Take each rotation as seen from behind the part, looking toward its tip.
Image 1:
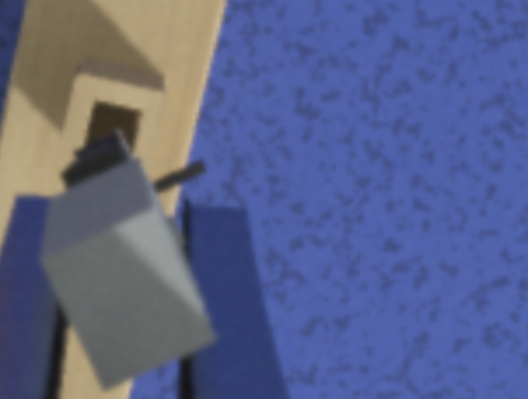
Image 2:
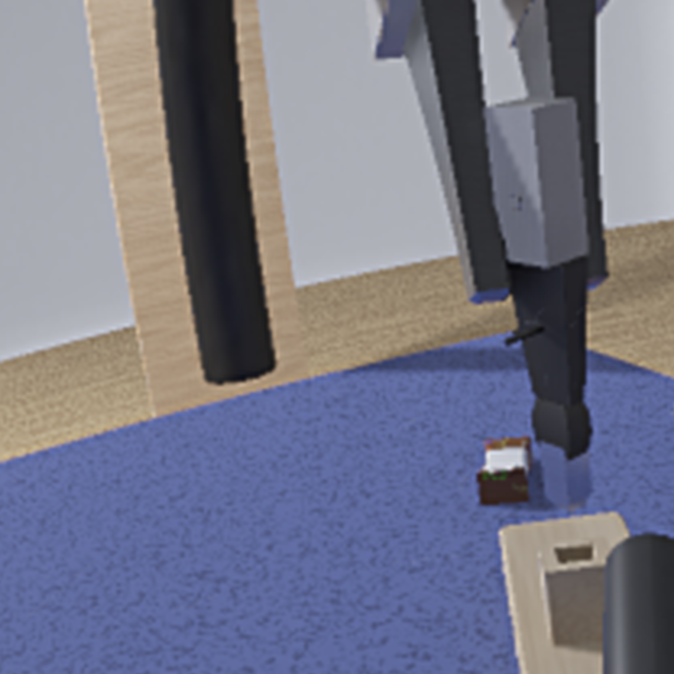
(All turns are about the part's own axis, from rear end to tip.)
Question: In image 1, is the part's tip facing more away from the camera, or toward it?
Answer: Away
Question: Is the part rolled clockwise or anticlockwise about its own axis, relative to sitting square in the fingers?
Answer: Anticlockwise
